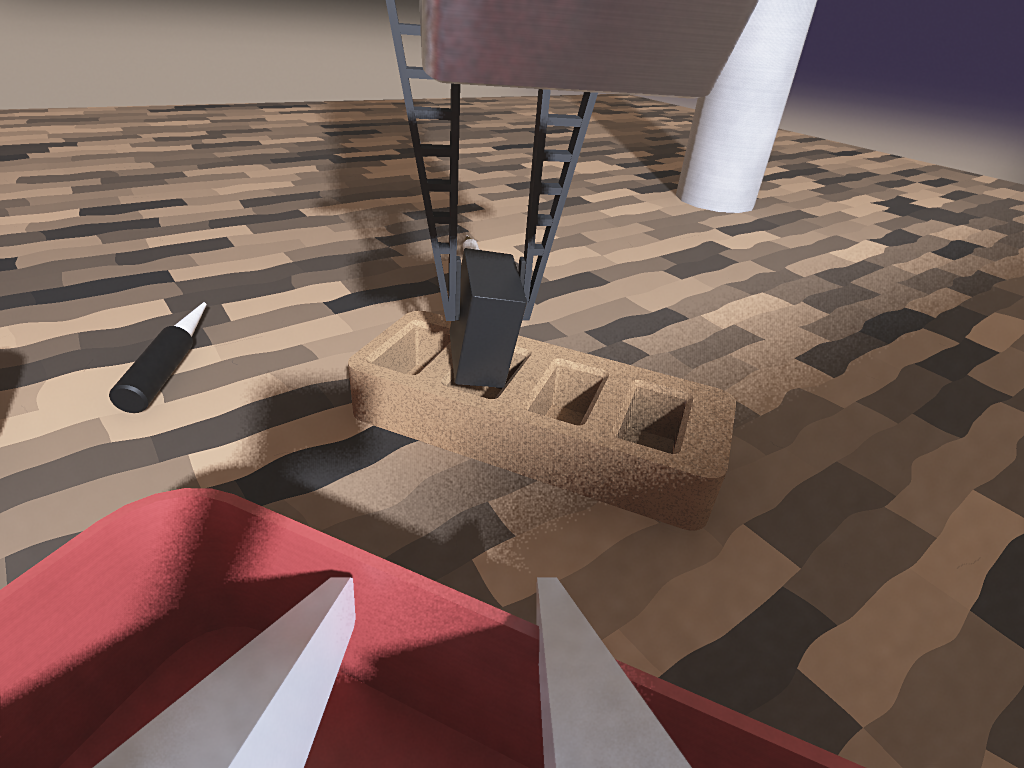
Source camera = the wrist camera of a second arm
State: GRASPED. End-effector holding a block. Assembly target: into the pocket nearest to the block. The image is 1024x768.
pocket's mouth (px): [488, 366]
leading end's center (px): [475, 357]
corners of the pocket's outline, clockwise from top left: [484, 340], [527, 352], [492, 396], [445, 382]
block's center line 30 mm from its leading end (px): [490, 290]
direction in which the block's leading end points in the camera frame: [-0.21, 0.77, 0.60]
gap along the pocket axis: 2.7 mm
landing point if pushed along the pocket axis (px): [475, 363]
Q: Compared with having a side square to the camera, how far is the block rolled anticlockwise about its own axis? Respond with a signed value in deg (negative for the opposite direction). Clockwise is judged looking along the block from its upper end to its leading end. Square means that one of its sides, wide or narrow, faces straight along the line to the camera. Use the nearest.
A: 13
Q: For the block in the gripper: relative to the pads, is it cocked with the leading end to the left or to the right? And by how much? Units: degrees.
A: left, 7°
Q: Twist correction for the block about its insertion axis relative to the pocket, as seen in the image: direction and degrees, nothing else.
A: clockwise 31°
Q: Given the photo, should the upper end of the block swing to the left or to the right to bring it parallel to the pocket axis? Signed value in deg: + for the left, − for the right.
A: 8
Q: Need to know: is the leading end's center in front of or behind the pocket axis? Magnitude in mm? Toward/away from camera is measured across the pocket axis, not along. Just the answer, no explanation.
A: behind, 1.4 mm
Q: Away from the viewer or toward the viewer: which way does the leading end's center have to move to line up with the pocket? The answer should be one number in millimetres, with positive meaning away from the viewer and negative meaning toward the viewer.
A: -1.4
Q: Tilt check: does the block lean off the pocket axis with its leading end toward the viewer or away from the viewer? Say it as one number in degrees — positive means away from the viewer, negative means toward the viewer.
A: 4
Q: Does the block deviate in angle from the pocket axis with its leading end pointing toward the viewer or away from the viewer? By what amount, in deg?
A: away, 4°
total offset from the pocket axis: 5.2 mm
